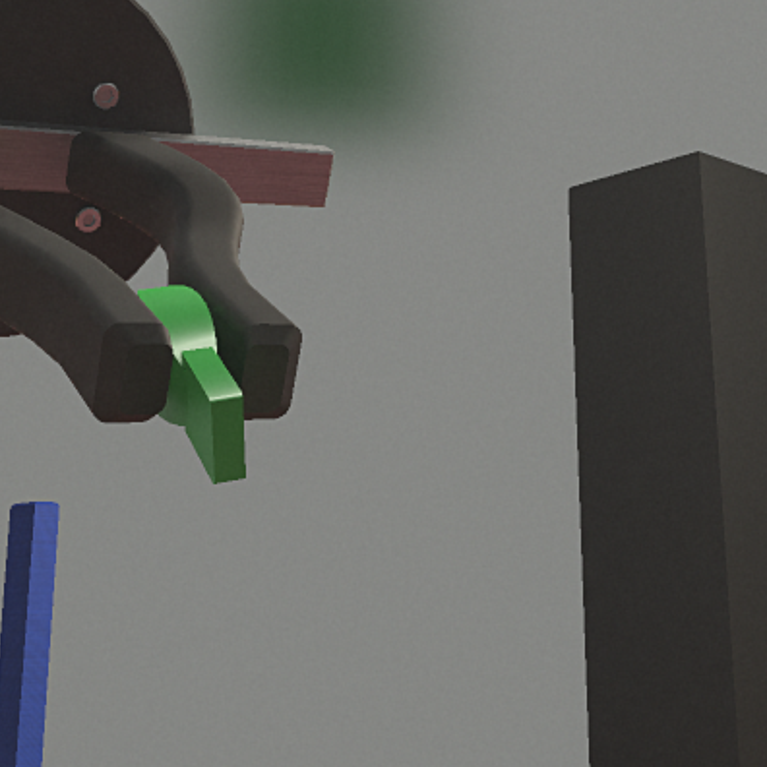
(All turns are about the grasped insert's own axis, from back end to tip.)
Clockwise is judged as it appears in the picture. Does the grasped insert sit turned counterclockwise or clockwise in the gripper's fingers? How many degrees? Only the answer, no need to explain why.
Counterclockwise, 12°
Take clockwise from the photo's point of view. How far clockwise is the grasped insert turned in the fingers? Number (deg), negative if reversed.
-12
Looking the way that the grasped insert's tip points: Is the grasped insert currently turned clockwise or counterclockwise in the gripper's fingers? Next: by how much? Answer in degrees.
Clockwise, 12°
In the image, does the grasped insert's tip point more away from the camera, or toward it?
Toward
